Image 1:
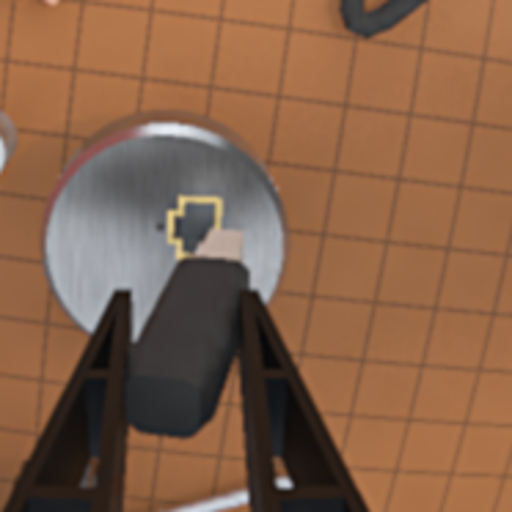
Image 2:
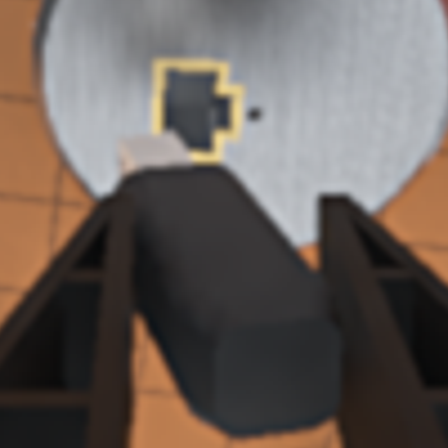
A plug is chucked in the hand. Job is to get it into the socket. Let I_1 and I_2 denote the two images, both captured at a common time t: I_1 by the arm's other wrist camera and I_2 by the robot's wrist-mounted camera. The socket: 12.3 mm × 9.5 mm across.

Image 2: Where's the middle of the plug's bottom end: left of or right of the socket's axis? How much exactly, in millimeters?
left, 5.3 mm
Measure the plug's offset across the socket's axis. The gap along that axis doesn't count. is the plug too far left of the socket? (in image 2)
yes
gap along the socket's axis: 19.5 mm
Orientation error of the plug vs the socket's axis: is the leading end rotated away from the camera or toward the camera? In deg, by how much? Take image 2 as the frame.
away, 8°
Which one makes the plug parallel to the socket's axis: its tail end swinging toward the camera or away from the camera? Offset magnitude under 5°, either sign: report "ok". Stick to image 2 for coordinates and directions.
away
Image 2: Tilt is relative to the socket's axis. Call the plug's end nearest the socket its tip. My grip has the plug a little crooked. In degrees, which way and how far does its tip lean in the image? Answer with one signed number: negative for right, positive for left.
13°
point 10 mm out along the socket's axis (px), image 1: (200, 241)
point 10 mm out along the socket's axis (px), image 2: (189, 144)
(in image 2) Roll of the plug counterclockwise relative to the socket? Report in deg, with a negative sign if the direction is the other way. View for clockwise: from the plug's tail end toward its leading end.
2
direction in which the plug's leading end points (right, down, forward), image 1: [0.22, -0.31, 0.92]
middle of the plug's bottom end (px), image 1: (227, 255)
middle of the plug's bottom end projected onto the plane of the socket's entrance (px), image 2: (148, 110)
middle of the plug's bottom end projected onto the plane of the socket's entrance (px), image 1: (222, 228)
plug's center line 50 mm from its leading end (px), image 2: (263, 357)
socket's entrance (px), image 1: (199, 228)
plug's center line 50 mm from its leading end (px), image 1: (169, 391)
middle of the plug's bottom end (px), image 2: (146, 179)
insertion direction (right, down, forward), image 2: [0.00, -0.52, 0.86]
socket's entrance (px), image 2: (189, 111)
